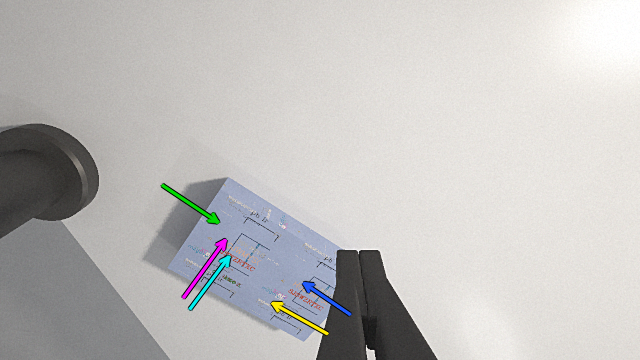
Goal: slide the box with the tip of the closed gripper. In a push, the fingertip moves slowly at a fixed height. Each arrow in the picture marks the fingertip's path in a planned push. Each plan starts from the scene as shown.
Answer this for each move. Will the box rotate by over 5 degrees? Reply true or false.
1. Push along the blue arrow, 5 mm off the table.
false
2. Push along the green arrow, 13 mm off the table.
false
